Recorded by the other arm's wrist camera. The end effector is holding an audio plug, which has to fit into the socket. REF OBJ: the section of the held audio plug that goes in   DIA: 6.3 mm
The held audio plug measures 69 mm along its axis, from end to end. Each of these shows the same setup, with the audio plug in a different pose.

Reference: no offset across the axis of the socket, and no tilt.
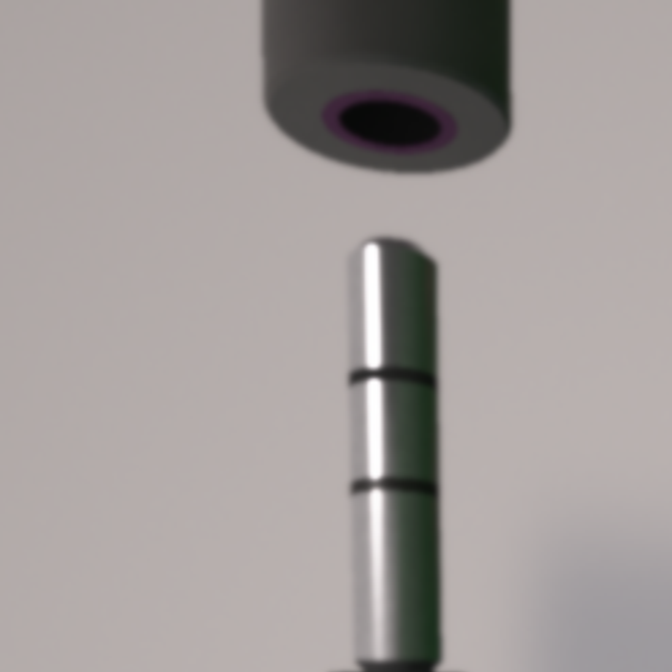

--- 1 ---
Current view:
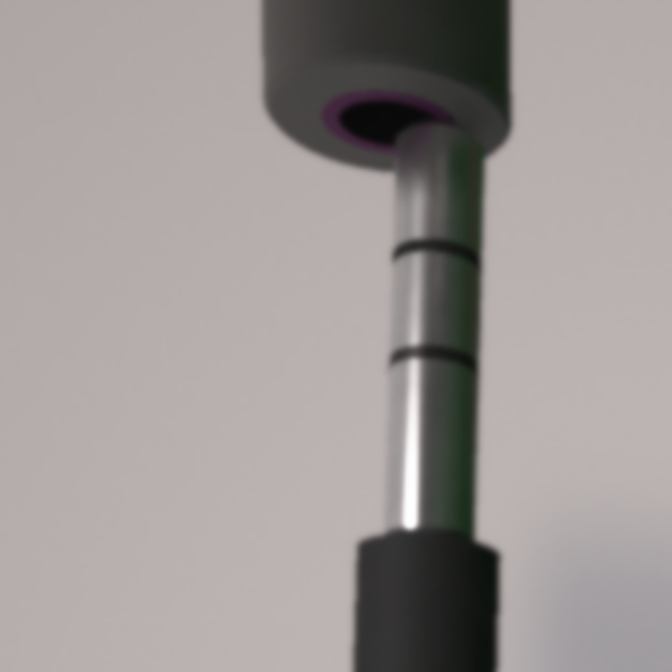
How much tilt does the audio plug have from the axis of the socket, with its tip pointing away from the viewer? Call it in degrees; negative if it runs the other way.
+7
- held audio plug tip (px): (441,138)

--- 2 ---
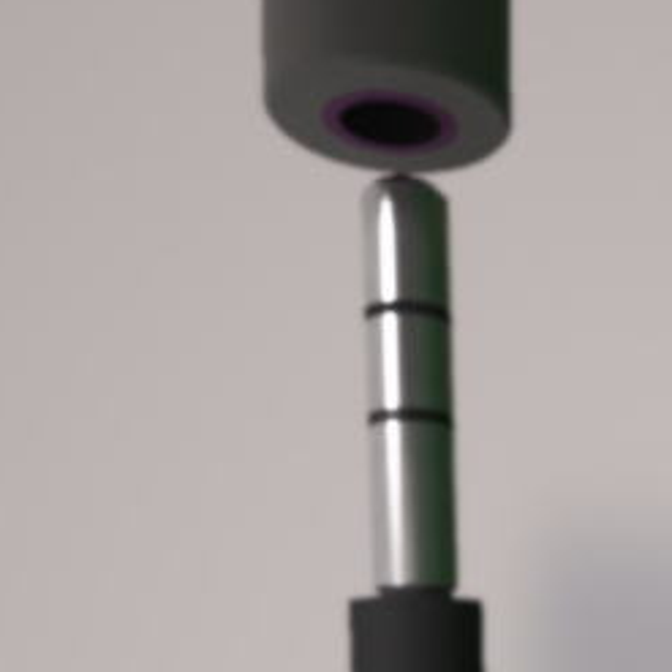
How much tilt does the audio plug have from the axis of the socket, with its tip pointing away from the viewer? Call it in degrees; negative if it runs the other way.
-1
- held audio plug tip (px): (404,186)

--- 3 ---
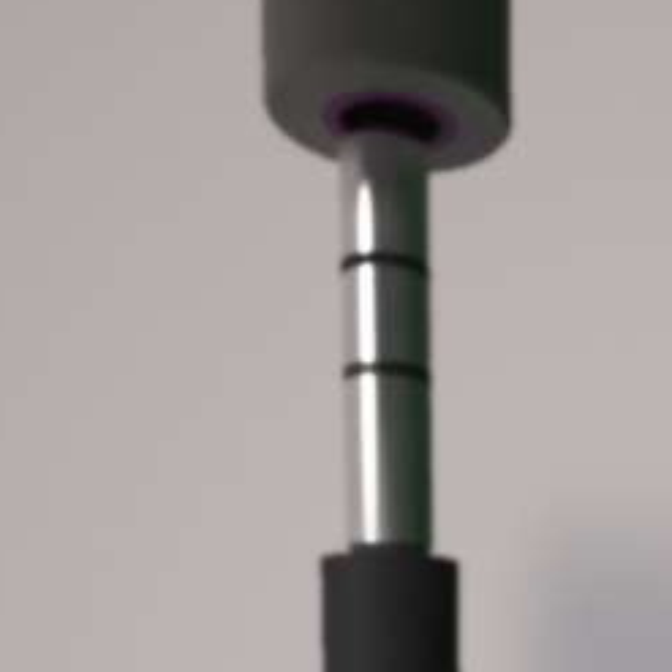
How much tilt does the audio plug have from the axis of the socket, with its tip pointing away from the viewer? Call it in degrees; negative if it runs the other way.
0
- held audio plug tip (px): (383,139)

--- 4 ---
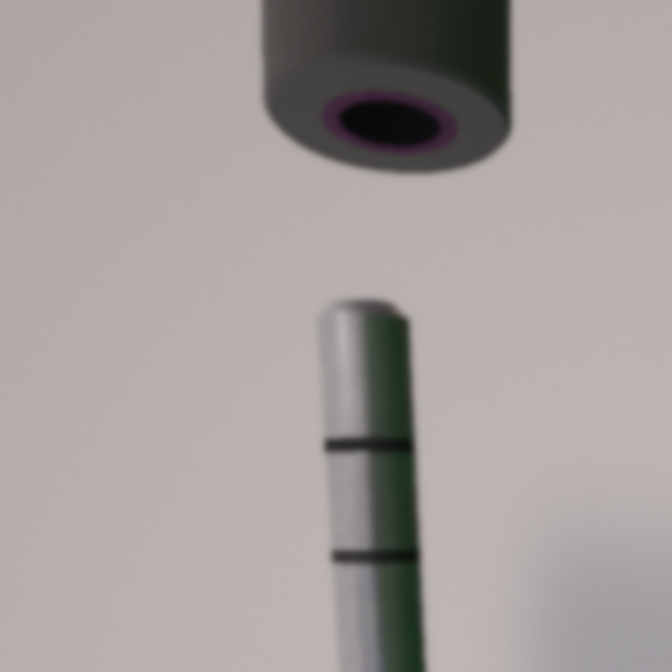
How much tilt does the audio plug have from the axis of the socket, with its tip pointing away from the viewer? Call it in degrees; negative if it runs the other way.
-9
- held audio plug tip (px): (362,304)

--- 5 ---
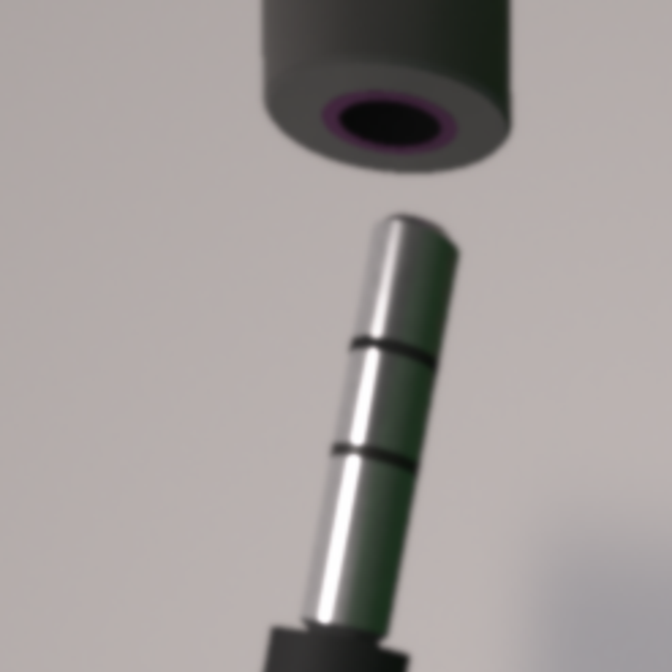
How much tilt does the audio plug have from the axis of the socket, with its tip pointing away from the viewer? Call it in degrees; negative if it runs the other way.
0
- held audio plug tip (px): (419,228)
